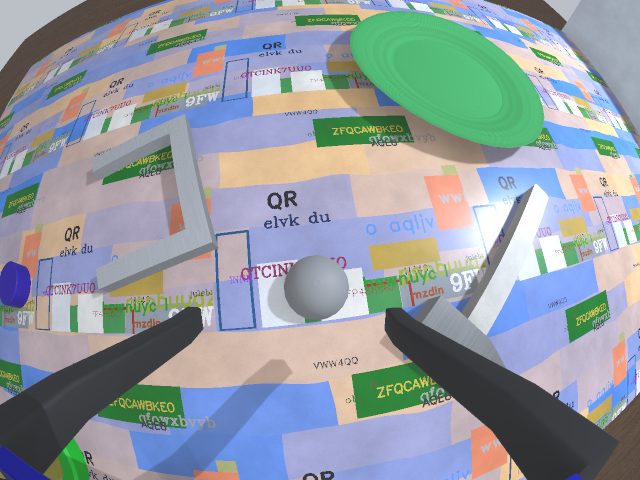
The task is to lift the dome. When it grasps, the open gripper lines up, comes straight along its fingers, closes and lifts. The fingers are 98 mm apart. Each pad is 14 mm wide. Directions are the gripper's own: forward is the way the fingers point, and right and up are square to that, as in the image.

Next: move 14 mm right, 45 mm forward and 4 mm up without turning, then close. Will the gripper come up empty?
Yes.
